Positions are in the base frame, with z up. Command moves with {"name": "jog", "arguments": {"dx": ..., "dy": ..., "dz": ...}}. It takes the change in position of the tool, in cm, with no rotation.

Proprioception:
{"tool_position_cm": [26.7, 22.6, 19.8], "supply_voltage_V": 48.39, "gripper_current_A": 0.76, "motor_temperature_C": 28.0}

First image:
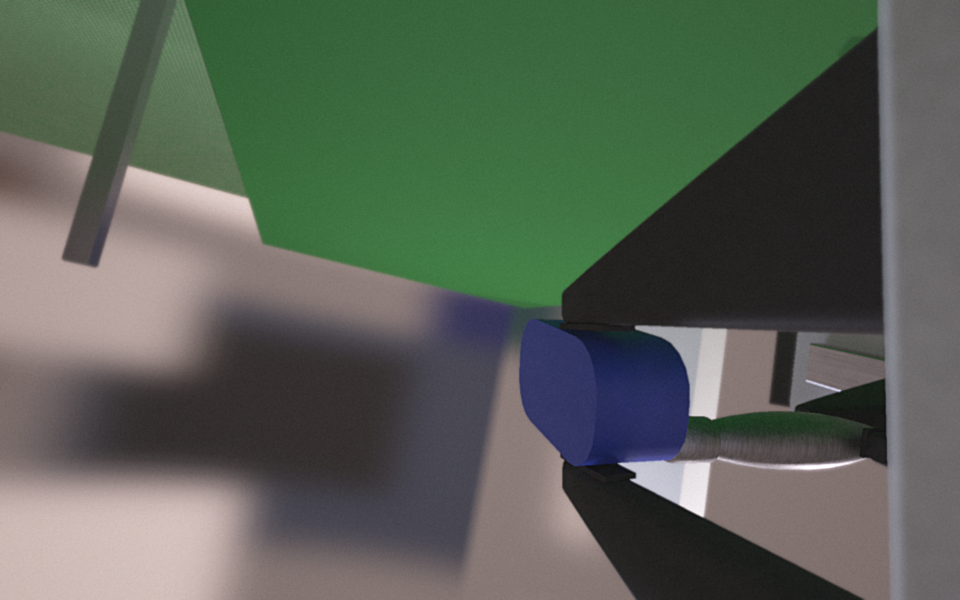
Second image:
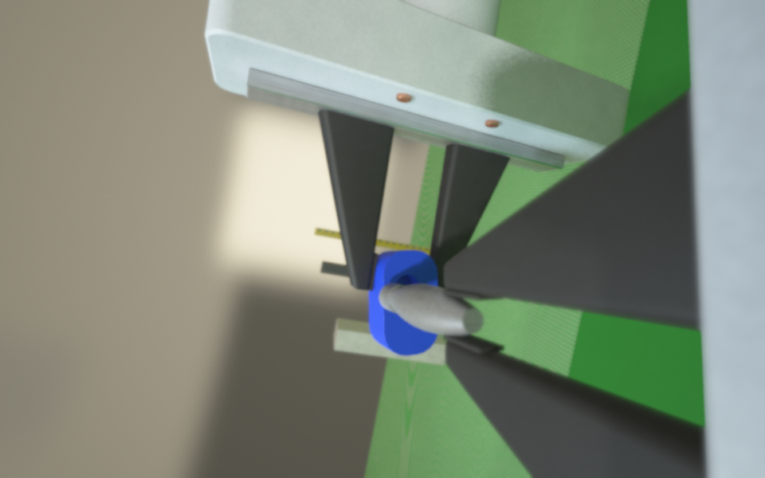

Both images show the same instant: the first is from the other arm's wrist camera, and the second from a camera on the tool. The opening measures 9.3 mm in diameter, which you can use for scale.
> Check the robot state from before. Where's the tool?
[26.7, 22.6, 19.8]

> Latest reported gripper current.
0.76 A

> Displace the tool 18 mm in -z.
{"name": "jog", "arguments": {"dx": 0.0, "dy": 0.0, "dz": -1.8}}
